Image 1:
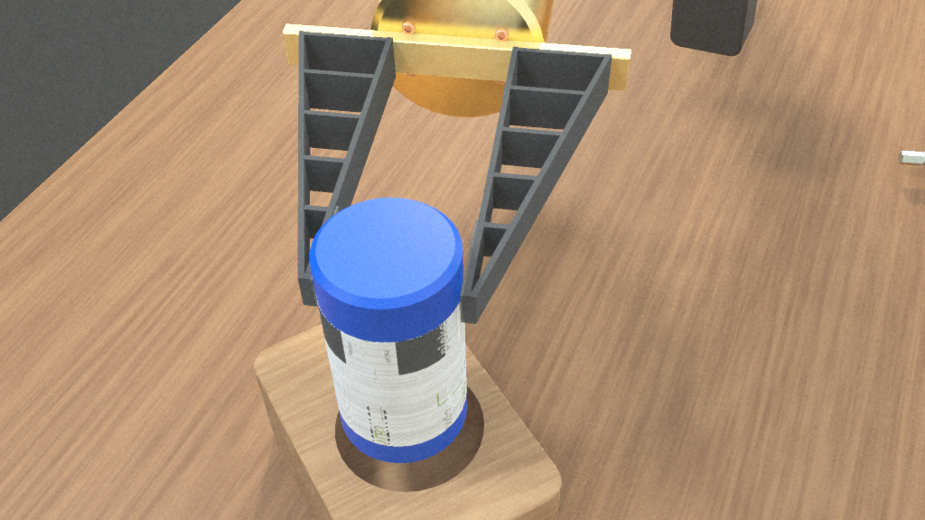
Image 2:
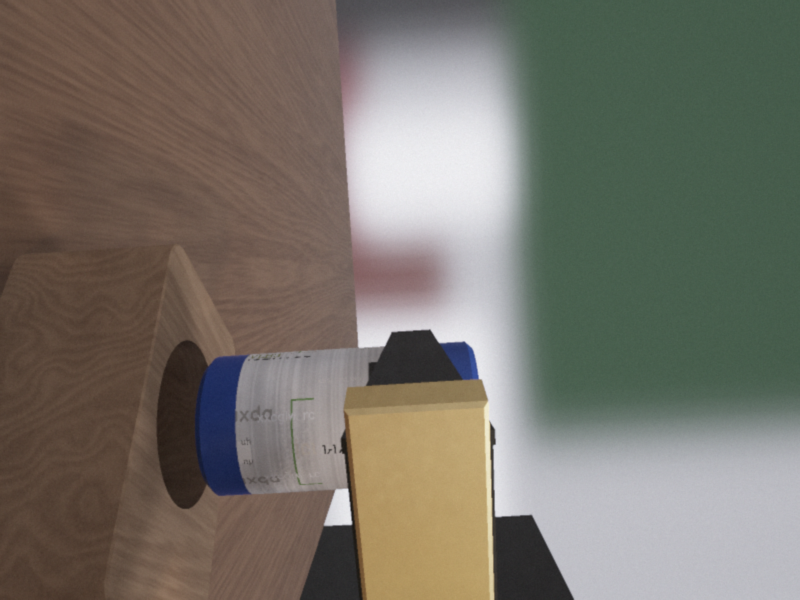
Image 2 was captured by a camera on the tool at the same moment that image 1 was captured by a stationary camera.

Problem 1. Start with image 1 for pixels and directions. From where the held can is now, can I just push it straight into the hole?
Yes. It's lined up and straight, so guide it straight in.
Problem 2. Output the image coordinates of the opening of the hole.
[409, 425]
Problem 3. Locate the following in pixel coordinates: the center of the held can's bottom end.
[404, 411]
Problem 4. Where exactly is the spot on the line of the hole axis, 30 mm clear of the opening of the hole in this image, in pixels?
[404, 372]
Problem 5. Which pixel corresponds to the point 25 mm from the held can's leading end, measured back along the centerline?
[399, 366]
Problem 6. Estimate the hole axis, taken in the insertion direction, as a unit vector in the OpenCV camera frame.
[0.02, 0.68, 0.73]
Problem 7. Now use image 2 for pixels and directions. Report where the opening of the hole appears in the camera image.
[190, 422]
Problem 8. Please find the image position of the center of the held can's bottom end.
[216, 425]
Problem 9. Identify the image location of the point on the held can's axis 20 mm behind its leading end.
[280, 421]
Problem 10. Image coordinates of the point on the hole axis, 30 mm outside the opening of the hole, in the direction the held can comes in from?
[286, 416]
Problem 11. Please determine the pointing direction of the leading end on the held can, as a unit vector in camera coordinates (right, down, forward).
[-1.00, 0.06, 0.03]
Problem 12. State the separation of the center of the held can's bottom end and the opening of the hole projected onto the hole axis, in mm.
7.9
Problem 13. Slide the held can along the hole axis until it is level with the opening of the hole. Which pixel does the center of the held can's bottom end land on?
[190, 426]
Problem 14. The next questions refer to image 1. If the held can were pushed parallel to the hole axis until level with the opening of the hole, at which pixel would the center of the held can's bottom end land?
[405, 424]
